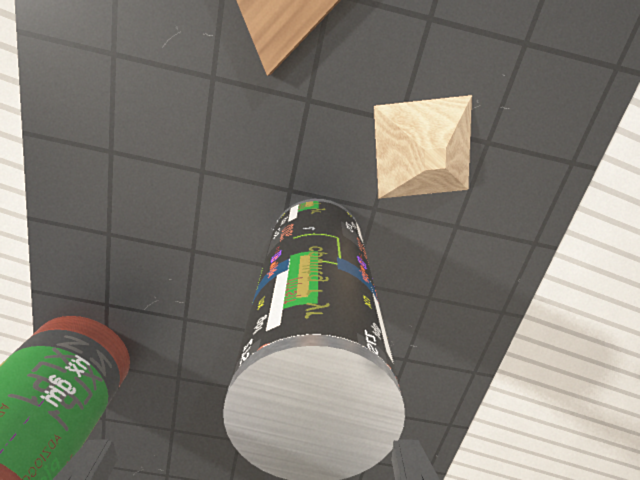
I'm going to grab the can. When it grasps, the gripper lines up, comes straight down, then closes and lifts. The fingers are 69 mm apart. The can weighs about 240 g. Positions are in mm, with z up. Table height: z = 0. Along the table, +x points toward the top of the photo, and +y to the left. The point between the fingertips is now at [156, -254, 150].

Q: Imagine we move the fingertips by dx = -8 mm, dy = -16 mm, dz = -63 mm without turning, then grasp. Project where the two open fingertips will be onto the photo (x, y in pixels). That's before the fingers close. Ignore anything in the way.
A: [233, 327] and [405, 328]

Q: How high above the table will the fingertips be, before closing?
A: 87 mm

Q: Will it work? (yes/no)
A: yes
